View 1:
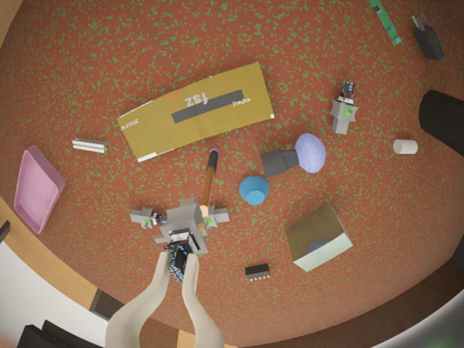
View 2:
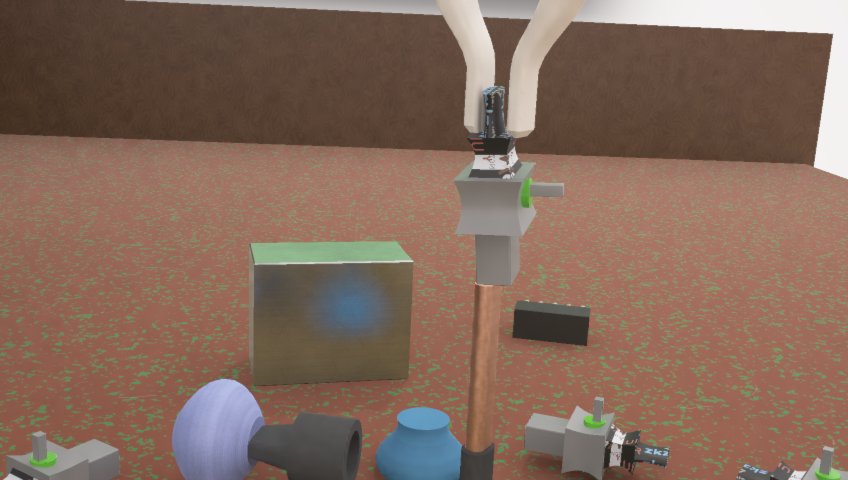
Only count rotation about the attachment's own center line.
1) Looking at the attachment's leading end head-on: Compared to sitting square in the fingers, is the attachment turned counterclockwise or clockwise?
clockwise
